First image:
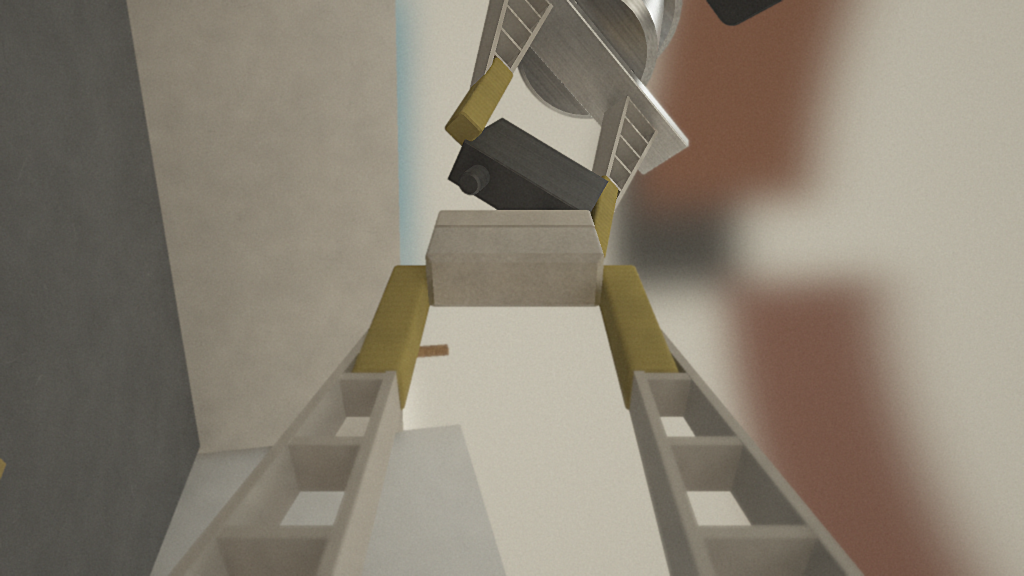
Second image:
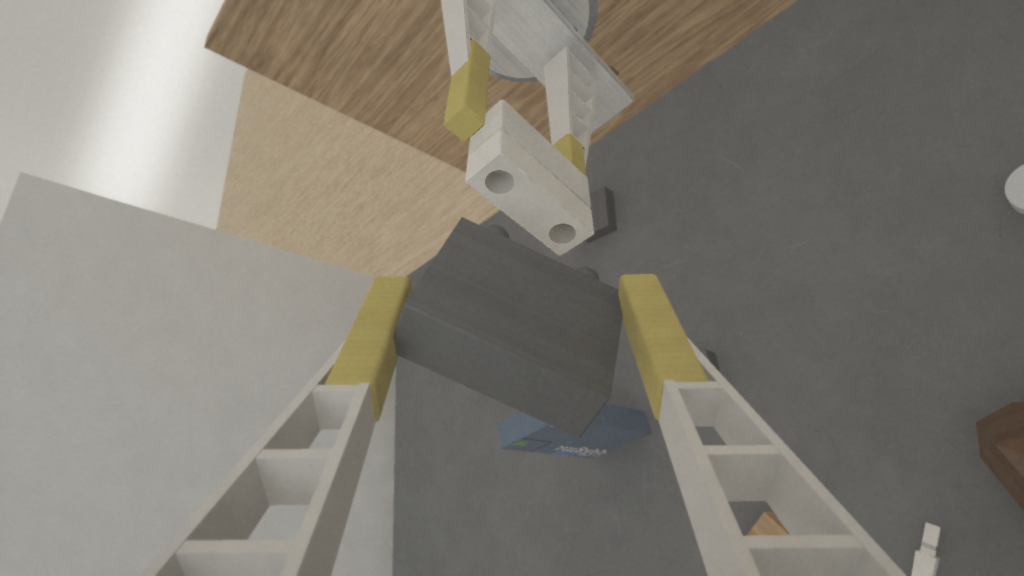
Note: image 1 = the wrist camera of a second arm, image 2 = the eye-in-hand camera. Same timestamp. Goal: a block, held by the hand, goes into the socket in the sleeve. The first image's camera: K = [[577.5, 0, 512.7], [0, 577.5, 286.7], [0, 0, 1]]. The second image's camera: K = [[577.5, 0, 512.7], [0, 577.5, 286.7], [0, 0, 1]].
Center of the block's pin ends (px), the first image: [505, 207]
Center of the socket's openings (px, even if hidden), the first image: [514, 233]
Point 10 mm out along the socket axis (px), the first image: [514, 217]
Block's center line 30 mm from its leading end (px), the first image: [538, 174]
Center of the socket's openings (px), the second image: [532, 209]
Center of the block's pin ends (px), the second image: [541, 256]
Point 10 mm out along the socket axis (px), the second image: [532, 237]
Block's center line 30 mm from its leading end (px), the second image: [508, 341]
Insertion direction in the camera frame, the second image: [0.01, -0.74, 0.67]
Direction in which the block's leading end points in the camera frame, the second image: [0.24, -0.56, 0.79]
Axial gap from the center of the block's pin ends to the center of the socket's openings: 15.0 mm
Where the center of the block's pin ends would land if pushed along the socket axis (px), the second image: [540, 212]
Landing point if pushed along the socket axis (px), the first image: [505, 231]
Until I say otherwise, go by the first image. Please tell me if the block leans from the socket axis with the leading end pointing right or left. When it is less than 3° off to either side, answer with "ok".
Left
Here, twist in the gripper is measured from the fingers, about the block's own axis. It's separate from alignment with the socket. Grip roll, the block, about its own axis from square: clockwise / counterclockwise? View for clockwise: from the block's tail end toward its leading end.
Clockwise
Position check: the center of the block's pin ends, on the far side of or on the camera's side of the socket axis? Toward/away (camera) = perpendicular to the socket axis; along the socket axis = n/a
Camera's side
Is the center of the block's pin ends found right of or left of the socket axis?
Left
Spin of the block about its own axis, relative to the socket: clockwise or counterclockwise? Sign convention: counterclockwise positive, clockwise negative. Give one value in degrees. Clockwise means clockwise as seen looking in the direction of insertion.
26
